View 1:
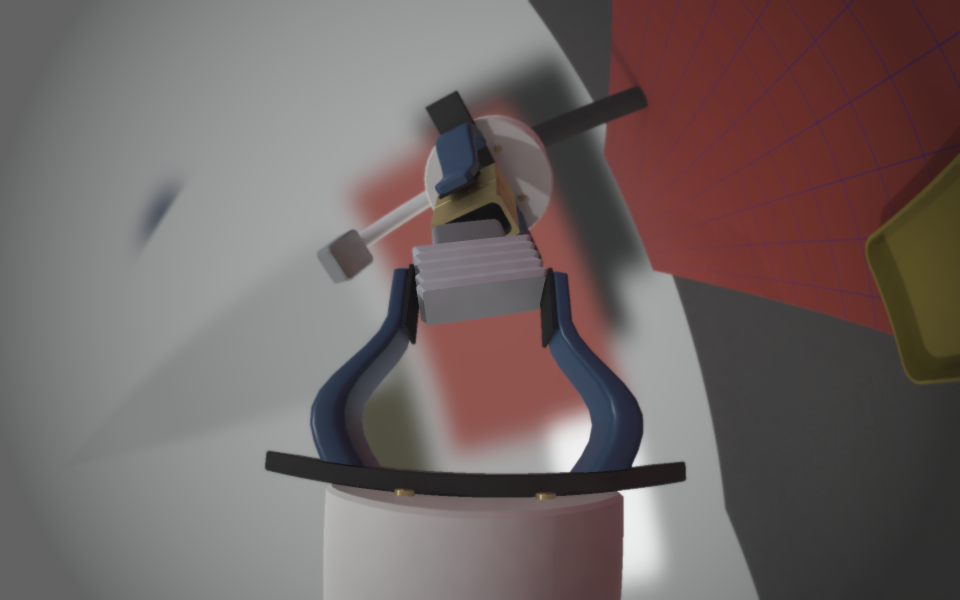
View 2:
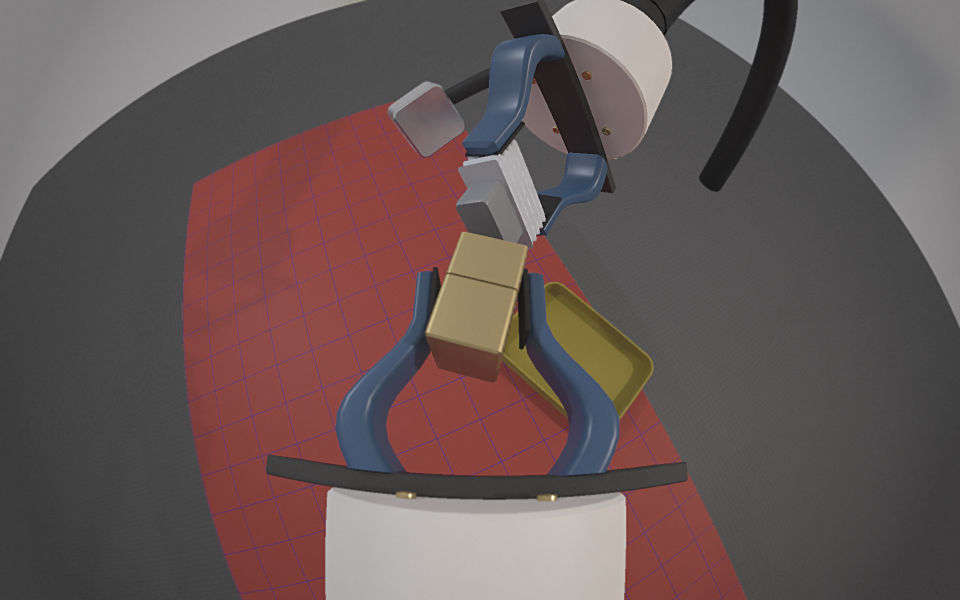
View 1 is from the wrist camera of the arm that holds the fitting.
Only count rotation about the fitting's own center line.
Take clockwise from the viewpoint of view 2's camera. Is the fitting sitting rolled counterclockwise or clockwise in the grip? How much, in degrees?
0°
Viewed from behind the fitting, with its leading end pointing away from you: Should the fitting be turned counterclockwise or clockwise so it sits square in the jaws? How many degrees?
0°
